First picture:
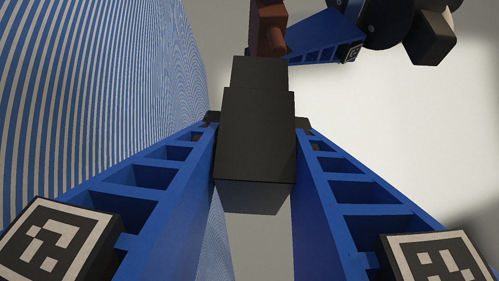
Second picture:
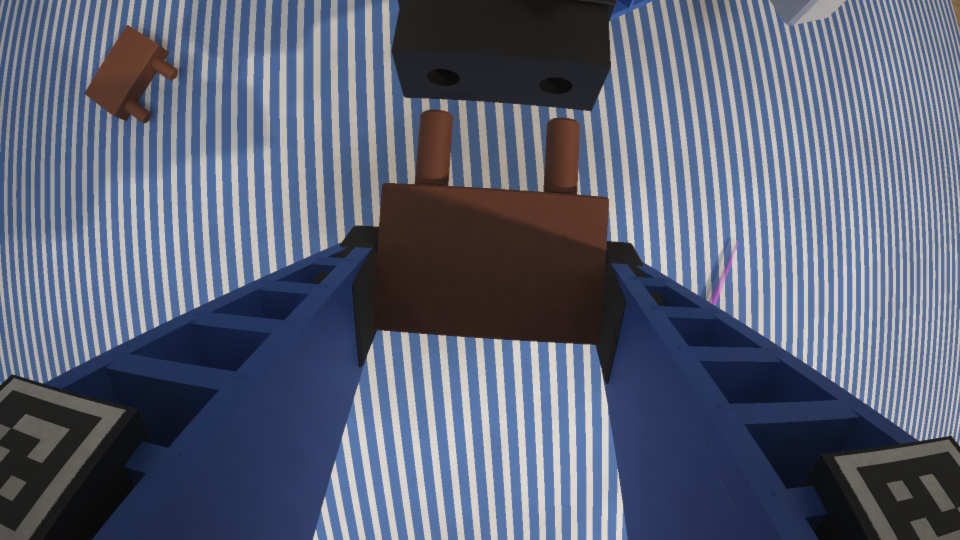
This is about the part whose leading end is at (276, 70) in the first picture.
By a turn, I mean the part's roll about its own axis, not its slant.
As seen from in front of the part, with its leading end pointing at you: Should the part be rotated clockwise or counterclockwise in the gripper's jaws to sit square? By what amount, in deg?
0°
